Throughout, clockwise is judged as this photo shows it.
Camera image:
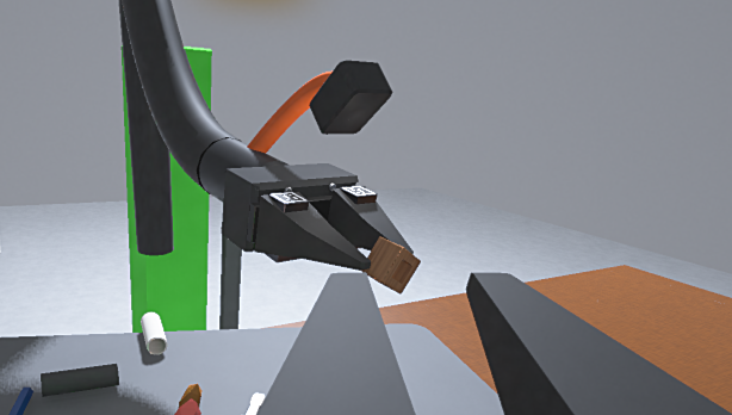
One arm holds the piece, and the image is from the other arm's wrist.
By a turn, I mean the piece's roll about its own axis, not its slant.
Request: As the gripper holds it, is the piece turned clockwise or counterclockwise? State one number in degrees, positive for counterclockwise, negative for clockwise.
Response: -32

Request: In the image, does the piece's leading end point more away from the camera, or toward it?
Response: Toward
